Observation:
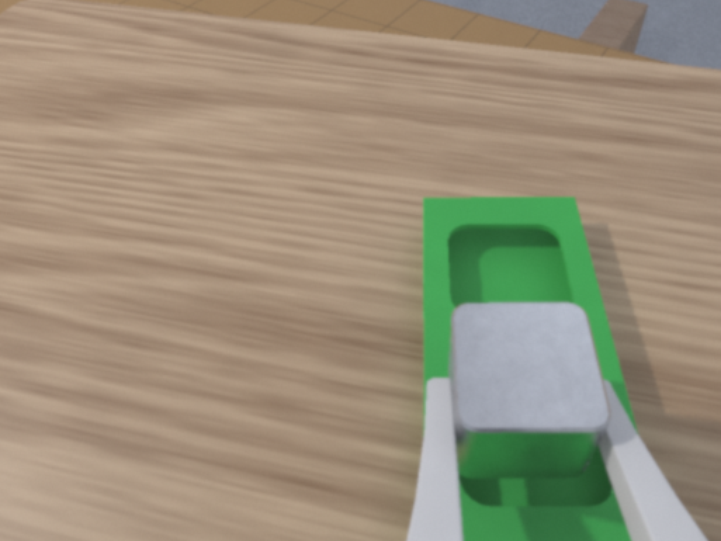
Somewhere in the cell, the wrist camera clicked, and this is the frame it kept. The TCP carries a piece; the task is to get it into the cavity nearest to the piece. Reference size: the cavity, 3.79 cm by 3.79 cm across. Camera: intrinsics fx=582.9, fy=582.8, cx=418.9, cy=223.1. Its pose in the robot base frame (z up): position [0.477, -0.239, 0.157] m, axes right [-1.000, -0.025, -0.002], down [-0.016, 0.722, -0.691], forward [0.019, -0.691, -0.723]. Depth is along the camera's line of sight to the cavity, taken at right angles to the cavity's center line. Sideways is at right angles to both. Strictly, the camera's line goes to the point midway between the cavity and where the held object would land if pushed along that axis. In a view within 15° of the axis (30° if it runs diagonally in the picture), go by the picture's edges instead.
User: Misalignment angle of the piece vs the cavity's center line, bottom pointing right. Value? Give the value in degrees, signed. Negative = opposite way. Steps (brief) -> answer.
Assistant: Bottom at (513, 414)
20 mm back along its center line: (523, 373)
If it were straight, that would be at (523, 373)
The difference has a component of 0.6 px left
At about 4.61 px/mm, that's 0.6 / 4.61 = 0.1 mm
Its tail end leans asin(0.1 / 20) = 0° that way
Final answer: 0
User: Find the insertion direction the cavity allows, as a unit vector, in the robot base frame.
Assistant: [0.00, 0.00, -1.00]
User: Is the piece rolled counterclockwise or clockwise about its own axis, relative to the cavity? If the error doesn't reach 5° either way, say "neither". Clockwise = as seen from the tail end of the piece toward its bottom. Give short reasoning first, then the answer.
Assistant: Across its bottom, its midline runs from (452, 414) to (574, 413)
Matched to the cavity, that would run from (452, 414) to (574, 413)
So it's rolled about 0°
Final answer: neither
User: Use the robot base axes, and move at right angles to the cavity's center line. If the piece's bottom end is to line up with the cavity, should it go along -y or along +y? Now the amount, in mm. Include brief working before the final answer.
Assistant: Move right ≈ 4.8 mm, along [-0.94, 0.34, 0.00]
Move farther from the camera ≈ 1.3 mm, along [-0.34, -0.94, 0.00]
y: 4.8 × 0.34 + 1.3 × -0.94 = 0.4 mm
Final answer: 0.4 mm +y
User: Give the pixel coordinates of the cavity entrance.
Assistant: (530, 428)
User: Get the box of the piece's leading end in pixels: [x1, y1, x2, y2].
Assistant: [450, 359, 586, 476]
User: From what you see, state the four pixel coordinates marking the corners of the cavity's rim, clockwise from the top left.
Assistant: (453, 363), (589, 362), (621, 506), (459, 506)
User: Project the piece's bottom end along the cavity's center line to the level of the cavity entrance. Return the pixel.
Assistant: (510, 426)
